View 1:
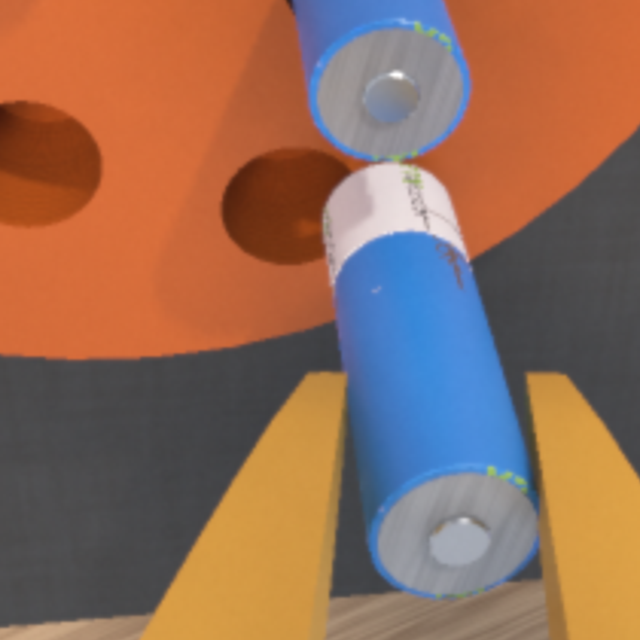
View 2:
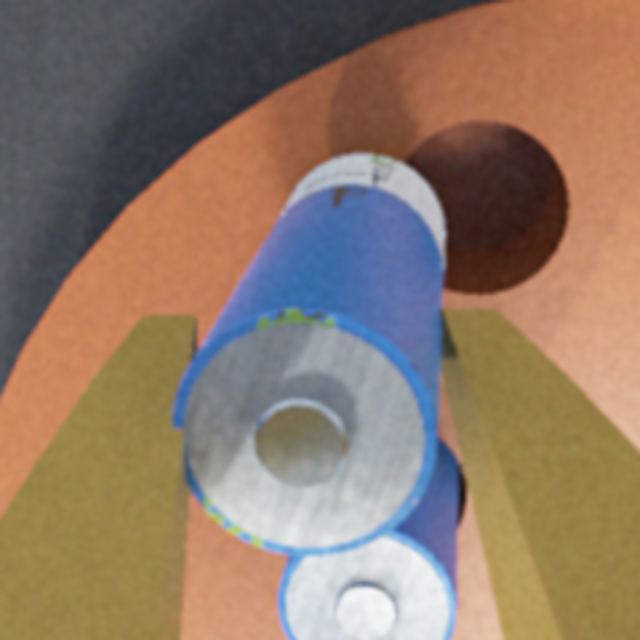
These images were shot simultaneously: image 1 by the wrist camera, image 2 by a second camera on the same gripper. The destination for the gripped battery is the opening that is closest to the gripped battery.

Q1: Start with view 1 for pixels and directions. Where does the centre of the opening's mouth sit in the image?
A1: x=292, y=207

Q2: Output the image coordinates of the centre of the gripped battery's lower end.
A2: x=387, y=218

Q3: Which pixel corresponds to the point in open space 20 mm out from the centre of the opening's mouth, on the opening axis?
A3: x=301, y=281

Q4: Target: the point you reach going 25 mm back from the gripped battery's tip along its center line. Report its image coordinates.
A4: x=408, y=309

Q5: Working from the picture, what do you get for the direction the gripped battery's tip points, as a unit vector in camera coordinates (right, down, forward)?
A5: [-0.14, -0.47, 0.87]

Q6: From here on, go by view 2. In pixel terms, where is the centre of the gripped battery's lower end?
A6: x=362, y=234

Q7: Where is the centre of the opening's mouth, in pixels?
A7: x=478, y=209

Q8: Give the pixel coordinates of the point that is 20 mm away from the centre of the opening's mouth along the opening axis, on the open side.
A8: x=480, y=236

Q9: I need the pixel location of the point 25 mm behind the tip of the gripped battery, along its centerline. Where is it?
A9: x=347, y=285

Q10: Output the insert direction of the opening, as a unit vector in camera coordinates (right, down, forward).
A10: [0.18, -0.28, 0.94]

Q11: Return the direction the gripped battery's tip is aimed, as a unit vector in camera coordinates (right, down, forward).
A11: [0.17, -0.33, 0.93]

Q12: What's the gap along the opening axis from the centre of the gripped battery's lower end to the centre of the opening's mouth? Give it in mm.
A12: 8.1 mm

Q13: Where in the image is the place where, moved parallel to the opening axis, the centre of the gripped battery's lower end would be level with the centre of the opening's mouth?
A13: x=367, y=223

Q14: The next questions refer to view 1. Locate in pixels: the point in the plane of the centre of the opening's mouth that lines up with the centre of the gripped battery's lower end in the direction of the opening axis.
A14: x=381, y=190

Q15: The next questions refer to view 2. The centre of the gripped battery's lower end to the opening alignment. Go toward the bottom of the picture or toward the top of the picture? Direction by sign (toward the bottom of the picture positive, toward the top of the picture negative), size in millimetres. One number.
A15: -2.3

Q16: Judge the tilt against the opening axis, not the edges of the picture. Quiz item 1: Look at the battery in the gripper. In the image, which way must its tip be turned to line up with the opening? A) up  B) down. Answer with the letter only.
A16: B

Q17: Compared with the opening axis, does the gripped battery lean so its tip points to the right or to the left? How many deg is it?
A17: 1 degree left

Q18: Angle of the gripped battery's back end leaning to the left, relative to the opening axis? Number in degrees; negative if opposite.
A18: -1
